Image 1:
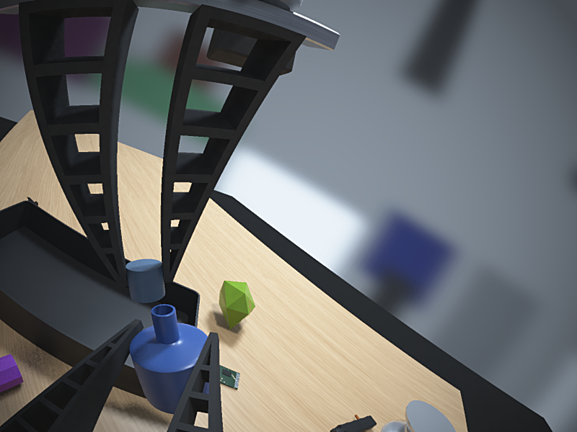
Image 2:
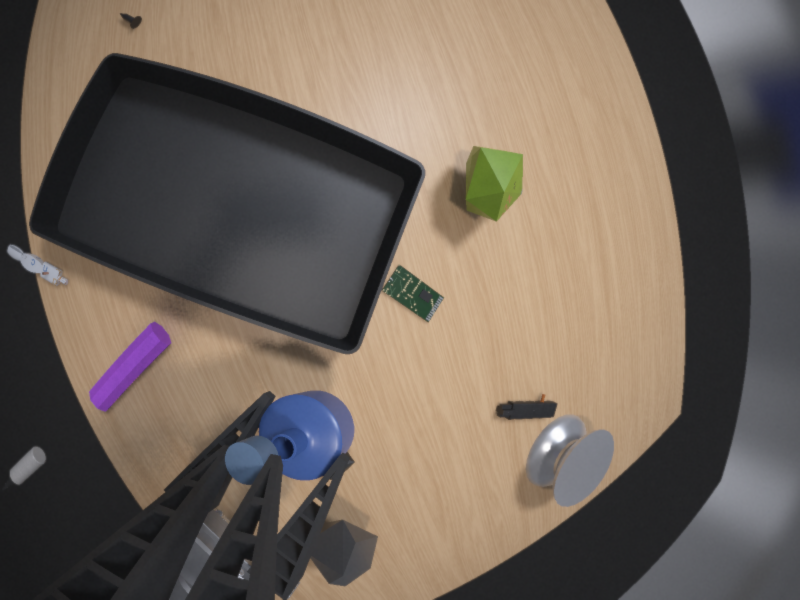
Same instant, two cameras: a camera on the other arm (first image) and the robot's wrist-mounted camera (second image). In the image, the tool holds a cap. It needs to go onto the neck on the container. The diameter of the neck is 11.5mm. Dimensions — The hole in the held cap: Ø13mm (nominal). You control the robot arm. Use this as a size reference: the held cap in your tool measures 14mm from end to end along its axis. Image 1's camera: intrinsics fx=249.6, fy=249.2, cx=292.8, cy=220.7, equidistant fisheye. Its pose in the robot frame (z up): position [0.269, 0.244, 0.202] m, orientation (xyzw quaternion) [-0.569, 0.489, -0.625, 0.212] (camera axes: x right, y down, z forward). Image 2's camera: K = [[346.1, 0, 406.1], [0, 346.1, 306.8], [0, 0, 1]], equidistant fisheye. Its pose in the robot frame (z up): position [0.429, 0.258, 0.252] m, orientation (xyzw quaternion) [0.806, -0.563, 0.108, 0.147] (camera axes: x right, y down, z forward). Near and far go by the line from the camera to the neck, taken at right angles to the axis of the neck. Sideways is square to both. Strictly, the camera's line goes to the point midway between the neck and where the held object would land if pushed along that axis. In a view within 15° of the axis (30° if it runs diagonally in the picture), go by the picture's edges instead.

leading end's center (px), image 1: [147, 294]
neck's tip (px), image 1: [162, 310]
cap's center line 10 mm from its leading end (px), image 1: [144, 272]
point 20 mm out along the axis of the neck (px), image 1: [157, 268]
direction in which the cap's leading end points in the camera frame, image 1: [-0.05, 0.99, 0.16]
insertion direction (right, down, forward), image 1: [-0.05, 0.99, 0.15]
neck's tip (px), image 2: [282, 448]
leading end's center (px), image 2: [260, 455]
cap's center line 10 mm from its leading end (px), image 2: [248, 461]
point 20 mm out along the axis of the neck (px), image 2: [261, 460]
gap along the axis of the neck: 9.0 mm
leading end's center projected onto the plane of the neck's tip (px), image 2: [269, 450]
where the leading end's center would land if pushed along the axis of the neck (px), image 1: [151, 313]
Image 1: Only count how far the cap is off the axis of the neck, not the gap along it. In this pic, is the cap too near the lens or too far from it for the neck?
Too near
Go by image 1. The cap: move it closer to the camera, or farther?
Farther
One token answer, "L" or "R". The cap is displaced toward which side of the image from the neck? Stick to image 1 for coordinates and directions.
L
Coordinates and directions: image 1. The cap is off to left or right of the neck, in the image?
Left
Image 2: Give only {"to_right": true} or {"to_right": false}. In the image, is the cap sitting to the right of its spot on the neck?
{"to_right": false}
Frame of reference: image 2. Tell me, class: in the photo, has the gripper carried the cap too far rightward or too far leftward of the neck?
It has carried it too far leftward.
